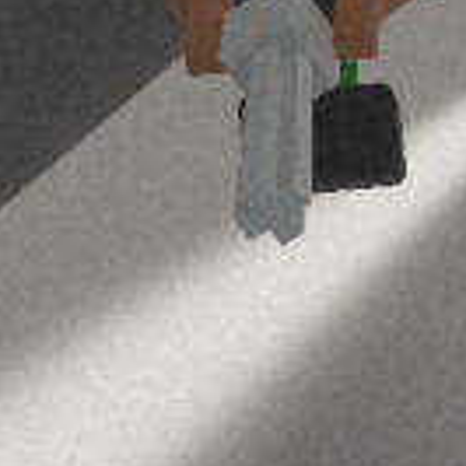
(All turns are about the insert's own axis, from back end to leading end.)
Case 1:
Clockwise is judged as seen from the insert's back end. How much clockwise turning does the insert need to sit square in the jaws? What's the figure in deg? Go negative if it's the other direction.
-26
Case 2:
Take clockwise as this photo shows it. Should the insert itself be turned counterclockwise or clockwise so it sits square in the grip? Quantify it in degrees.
26 degrees clockwise
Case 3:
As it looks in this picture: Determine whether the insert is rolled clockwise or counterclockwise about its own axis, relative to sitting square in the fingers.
counterclockwise
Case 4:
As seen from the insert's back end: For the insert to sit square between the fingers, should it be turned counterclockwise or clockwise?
counterclockwise
